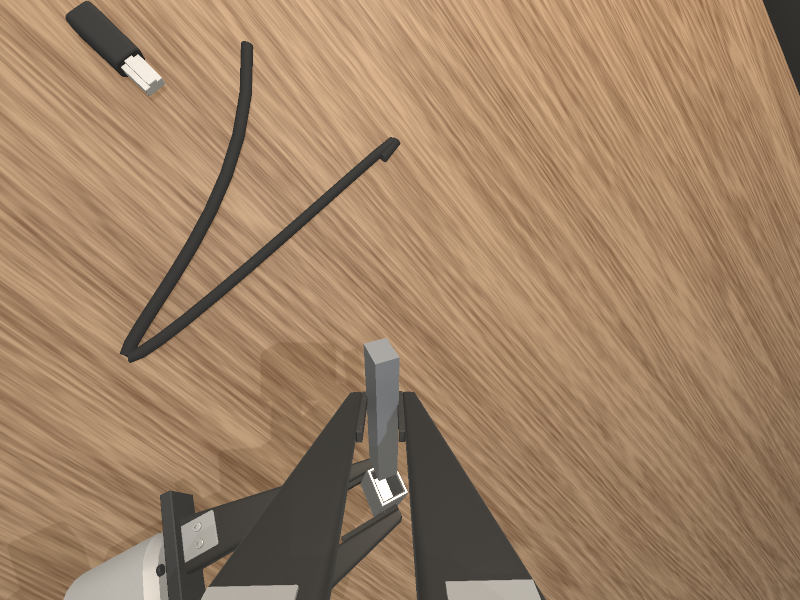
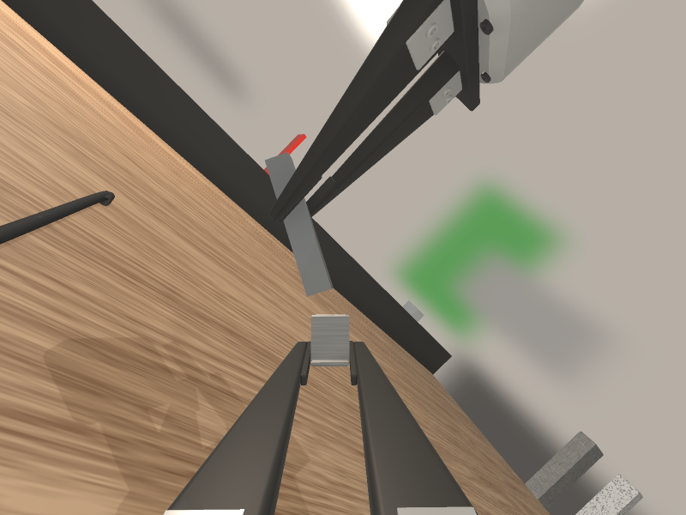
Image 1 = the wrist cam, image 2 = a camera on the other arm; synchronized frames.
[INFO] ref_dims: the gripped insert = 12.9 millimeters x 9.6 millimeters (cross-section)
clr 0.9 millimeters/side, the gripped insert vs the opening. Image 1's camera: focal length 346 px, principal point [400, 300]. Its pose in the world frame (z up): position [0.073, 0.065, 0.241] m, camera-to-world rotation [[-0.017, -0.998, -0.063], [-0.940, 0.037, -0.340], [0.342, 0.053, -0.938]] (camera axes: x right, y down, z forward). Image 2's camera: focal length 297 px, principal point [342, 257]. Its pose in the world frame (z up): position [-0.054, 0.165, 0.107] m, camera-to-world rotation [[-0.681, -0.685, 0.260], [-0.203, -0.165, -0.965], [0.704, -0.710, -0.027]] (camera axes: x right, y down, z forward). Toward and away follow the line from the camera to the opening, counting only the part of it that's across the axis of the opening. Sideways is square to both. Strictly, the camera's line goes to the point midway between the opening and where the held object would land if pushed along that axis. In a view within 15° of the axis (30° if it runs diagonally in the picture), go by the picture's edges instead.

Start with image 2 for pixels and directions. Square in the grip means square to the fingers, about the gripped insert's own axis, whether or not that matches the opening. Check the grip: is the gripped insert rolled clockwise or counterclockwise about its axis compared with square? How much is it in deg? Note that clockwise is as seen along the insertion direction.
counterclockwise, 23°

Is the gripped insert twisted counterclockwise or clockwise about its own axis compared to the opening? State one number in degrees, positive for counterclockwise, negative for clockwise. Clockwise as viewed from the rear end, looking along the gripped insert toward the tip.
-5

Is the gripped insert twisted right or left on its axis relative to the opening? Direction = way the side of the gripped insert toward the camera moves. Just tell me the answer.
left

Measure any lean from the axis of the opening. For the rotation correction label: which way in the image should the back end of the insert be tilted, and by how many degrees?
Right, 18°

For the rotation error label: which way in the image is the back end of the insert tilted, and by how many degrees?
Left, 18°

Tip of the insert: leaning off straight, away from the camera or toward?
Away

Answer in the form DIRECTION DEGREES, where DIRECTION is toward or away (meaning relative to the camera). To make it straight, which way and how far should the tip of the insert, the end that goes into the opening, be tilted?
toward 3

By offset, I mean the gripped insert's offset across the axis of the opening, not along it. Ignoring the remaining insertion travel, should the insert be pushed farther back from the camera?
Yes.

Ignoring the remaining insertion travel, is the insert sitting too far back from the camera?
No.
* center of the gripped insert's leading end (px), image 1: [383, 465]
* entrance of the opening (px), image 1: [387, 481]
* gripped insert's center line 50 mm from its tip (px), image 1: [381, 394]
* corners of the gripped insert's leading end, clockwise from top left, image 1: [369, 458], [387, 451], [397, 473], [378, 481]
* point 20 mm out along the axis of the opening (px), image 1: [396, 468]
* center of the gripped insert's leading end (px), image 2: [320, 292]
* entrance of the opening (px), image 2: [330, 314]
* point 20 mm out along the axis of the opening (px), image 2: [331, 276]
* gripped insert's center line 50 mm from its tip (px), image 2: [291, 201]
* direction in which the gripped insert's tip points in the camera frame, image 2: [0.31, 0.95, -0.09]
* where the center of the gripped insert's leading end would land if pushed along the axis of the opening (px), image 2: [320, 315]
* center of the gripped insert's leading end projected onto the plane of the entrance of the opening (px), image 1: [378, 473]
